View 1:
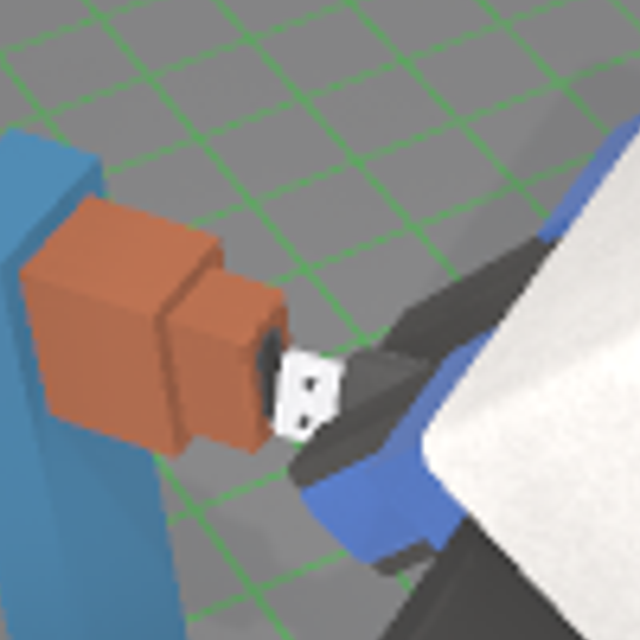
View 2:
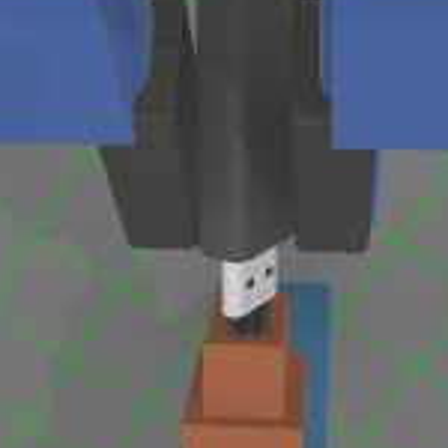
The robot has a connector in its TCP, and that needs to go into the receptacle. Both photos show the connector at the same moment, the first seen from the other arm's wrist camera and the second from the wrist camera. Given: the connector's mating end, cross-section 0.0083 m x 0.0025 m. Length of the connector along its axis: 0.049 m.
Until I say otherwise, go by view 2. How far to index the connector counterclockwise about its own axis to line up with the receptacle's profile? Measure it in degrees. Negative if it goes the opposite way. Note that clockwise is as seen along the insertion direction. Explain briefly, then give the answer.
Across its tip, its midline runs from x=240, y=301 to x=260, y=306
Matched to the receptacle, that would run from x=238, y=303 to x=262, y=304
So it's rolled about 29° clockwise
Answer: 29
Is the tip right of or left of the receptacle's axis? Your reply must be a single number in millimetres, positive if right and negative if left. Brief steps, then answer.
Tip at x=250, y=304, receptacle at x=248, y=318
Gap along the axis ≈ 0.9 mm
Pushed straight in, it lands at x=250, y=311
Its miss has a component of 1.3 px right
Scale that way ≈ 9.61 px/mm
Offset = 1.3 / 9.61 = 0.1 mm
Answer: 0.1
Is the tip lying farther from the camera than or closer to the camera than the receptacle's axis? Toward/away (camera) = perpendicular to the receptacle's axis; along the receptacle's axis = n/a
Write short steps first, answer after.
View 2: tip at x=250, y=304, receptacle at x=248, y=318
View 1: tip at x=282, y=390, receptacle at x=272, y=374
Let g be the gap along the axis, d the offset away from view 2's camera, and s the offset to the right in view 2
s ≈ 0.1 mm
In view 2 it looks 1.4 mm out along the axis: 0.91 g + 0.41 d = 1.4
In view 1 it looks 1.1 mm across the axis (down is positive): 0.62 d + 0.78 s = 1.1
Solving: g = 0.8 mm, d = 1.6 mm
Answer: farther
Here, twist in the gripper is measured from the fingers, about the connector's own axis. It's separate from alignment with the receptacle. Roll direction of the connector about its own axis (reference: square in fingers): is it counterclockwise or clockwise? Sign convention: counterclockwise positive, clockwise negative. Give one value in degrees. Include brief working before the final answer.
Across its tip, its midline runs from x=240, y=301 to x=260, y=306
Square in the fingers, that would run from x=238, y=303 to x=262, y=304
So it's rolled about 29° clockwise
Answer: -29
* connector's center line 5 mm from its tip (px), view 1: x=329, y=405
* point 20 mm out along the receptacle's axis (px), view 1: x=463, y=438
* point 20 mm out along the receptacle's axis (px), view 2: x=251, y=131
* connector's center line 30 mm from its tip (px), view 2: x=249, y=20
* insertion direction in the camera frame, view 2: [-0.03, 0.95, 0.31]
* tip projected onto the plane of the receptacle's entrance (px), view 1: x=274, y=387
